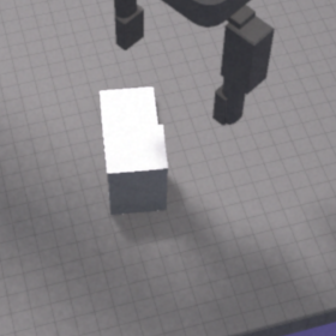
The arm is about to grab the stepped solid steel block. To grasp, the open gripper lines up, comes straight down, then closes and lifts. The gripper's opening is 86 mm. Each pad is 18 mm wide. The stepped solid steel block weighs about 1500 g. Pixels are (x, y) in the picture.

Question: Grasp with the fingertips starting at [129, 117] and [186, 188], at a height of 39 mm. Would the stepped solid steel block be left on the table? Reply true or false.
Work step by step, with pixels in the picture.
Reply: Way in: clear.
The fingers overlap it by 28 mm from their tips.
They meet a corner or a slope.
That's too steep for friction to hold.
Answer: true
